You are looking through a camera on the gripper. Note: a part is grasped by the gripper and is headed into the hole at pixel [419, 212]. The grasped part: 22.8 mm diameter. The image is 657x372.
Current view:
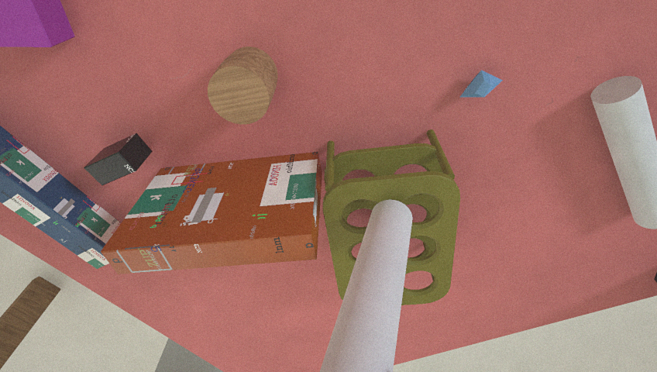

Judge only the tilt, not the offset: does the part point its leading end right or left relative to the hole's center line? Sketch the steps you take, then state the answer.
Leading end at [391, 216]
50 mm back along its center line: [378, 276]
If it were straight, that would be at [405, 291]
The difference has a component of 22.5 px left
At about 2.26 px/mm, that's 22.5 / 2.26 = 10.0 mm
Its back end leans asin(10.0 / 50) = 12° that way, so its leading end points right
So: Right

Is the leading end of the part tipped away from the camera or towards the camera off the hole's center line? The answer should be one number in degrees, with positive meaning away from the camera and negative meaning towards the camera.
13

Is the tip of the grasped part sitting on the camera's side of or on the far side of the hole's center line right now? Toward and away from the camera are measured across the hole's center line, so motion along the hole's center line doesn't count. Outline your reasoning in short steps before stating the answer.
Leading end at [391, 216], hole at [419, 212]
Gap along the axis ≈ 4.5 mm
Pushed straight in, it lands at [390, 211]
Its miss has a component of 6.7 px towards the camera
Scale that way ≈ 1.3 px/mm
Offset = 6.7 / 1.3 = 5.2 mm
So: Camera's side
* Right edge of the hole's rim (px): [440, 207]
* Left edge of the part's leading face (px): [374, 218]
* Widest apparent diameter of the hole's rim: 42 px
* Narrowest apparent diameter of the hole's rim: 30 px
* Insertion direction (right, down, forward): [0.02, -0.60, 0.80]
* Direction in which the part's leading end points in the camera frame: [0.27, -0.45, 0.85]
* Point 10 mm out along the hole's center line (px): [422, 224]
